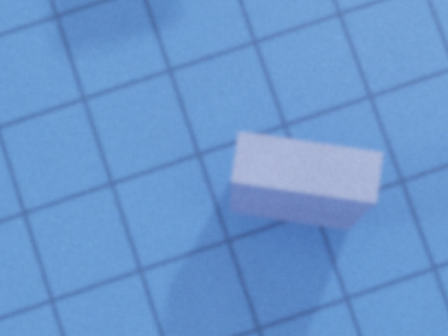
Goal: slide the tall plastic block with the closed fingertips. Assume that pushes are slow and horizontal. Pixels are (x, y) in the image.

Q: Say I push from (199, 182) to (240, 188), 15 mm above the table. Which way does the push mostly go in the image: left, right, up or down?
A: right

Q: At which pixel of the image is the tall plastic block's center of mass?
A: (299, 185)

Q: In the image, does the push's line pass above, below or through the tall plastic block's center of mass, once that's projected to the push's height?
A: Through it

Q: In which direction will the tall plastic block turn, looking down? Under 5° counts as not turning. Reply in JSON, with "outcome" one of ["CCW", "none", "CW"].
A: {"outcome": "none"}
